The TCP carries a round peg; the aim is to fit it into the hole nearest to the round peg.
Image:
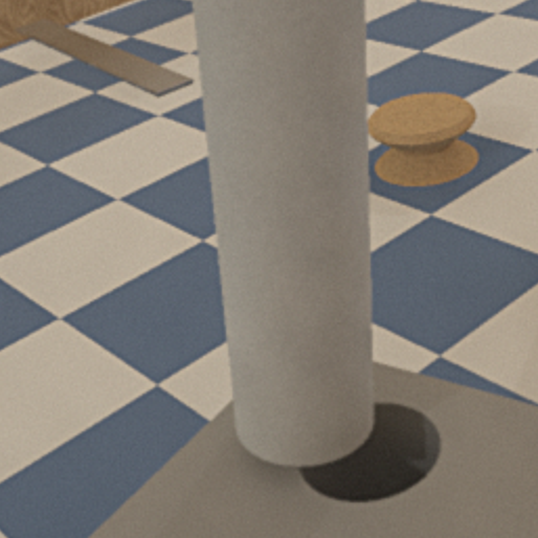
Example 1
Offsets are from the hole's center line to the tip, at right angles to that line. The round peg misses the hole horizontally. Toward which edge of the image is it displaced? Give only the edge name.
left

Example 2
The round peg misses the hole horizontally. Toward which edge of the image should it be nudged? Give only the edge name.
right

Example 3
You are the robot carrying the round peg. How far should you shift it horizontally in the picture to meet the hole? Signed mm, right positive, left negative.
+7.5 mm

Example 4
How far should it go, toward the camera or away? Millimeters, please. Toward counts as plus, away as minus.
+7.2 mm

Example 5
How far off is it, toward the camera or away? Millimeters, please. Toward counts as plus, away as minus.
-7.2 mm

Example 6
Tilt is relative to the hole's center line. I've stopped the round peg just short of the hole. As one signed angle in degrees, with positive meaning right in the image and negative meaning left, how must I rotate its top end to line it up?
-7.2°
